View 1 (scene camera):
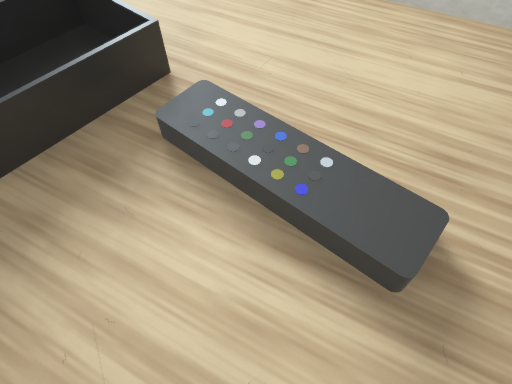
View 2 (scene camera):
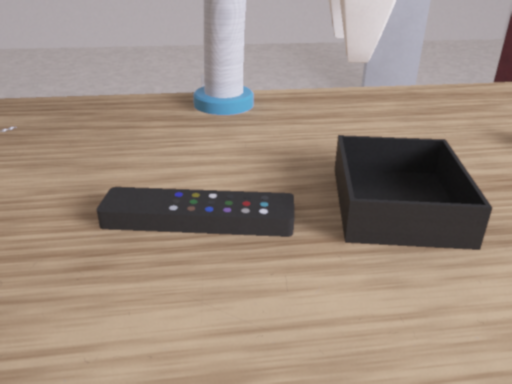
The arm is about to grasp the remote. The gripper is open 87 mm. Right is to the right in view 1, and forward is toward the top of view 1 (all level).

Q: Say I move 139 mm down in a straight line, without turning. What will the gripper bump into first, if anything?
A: The tray
